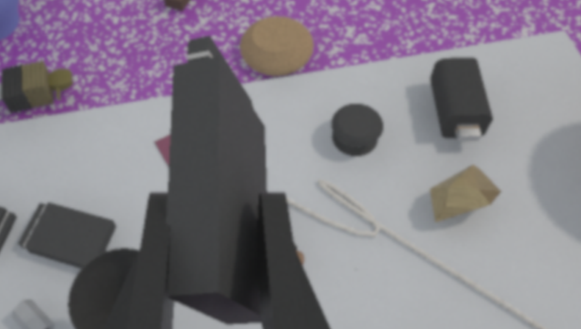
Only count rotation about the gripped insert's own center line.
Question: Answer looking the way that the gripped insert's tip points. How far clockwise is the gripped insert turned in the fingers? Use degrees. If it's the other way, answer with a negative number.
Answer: -20.4
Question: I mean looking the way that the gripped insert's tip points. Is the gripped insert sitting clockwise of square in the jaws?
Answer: no
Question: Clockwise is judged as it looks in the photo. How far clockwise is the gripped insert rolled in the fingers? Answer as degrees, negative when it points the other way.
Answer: -20.4
